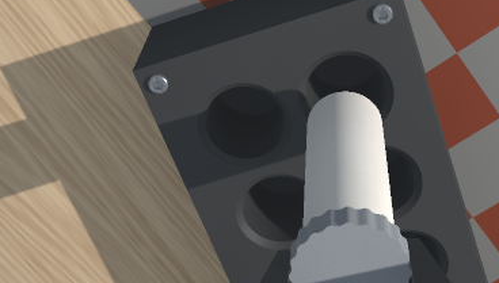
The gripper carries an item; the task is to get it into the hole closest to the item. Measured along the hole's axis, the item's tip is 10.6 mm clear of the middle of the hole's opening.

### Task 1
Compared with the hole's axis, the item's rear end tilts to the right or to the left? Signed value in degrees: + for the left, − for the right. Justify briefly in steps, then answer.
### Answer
Tip at (344, 124)
50 mm back along its center line: (348, 221)
If it were straight, that would be at (349, 221)
The difference has a component of 0.8 px to the left
At about 4.47 px/mm, that's 0.8 / 4.47 = 0.2 mm
Its rear end leans asin(0.2 / 50) = 0° that way
Final answer: 0
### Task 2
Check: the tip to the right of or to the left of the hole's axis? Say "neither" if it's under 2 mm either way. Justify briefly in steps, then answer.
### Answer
Tip at (344, 124), hole at (346, 95)
Gap along the axis ≈ 10.6 mm
Pushed straight in, it lands at (343, 107)
Its miss has a component of 3.0 px to the left
Scale that way ≈ 3.6 px/mm
Offset = 3.0 / 3.6 = 0.8 mm
Final answer: neither
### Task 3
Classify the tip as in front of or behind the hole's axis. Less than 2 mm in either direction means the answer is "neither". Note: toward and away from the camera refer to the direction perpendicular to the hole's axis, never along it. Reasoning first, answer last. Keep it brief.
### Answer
Tip at (344, 124), hole at (346, 95)
Gap along the axis ≈ 10.6 mm
Pushed straight in, it lands at (343, 107)
Its miss has a component of 12.1 px away from the viewer
Scale that way ≈ 3.28 px/mm
Offset = 12.1 / 3.28 = 3.7 mm
Final answer: behind
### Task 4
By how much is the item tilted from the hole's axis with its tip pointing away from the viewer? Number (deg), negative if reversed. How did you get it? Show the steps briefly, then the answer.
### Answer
Tip at (344, 124)
50 mm back along its center line: (348, 221)
If it were straight, that would be at (349, 221)
The difference has a component of 0.4 px toward the viewer
At about 3.8 px/mm, that's 0.4 / 3.8 = 0.1 mm
Its rear end leans asin(0.1 / 50) = 0° that way
Final answer: 0
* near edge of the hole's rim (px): (344, 57)
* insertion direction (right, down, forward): [0.00, -0.49, 0.87]
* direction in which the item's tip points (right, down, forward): [0.00, -0.49, 0.87]
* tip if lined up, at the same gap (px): (347, 111)
